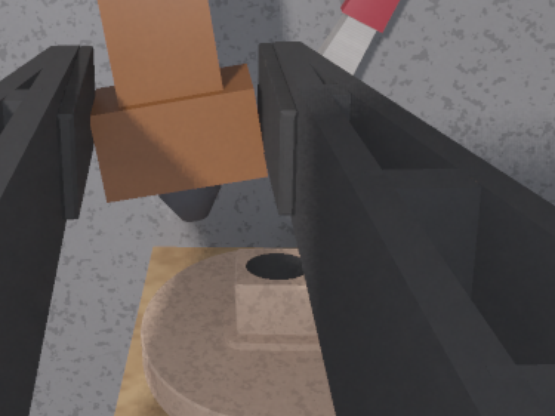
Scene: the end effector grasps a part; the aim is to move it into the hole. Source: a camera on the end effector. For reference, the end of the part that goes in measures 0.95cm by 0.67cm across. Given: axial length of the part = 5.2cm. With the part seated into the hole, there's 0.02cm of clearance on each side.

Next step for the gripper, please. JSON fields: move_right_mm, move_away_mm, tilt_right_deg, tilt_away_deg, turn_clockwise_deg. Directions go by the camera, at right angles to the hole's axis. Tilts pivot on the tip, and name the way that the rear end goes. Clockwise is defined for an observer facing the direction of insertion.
{"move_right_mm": 12.2, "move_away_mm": 2.1, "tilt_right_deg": 7, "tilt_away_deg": -1, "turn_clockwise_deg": 6}

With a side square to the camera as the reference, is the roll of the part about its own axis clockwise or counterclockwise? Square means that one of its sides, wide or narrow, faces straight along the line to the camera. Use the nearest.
Clockwise
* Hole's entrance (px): [277, 266]
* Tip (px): [194, 216]
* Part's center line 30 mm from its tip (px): [159, 25]
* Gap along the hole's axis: 10 mm
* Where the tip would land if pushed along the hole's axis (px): [197, 275]
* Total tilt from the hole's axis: 7.1°
